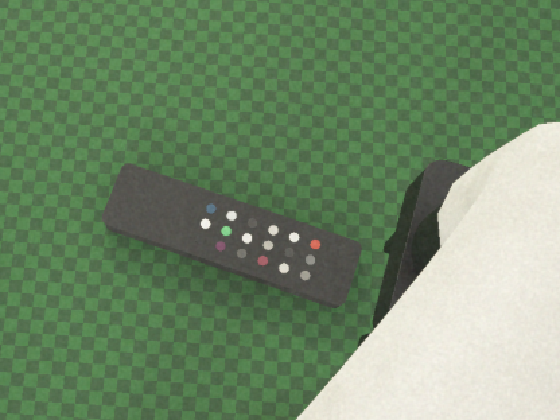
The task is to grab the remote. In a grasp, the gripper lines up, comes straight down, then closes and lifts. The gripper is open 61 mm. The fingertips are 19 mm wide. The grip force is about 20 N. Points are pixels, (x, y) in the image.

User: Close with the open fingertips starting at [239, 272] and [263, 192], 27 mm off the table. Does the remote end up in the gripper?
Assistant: No
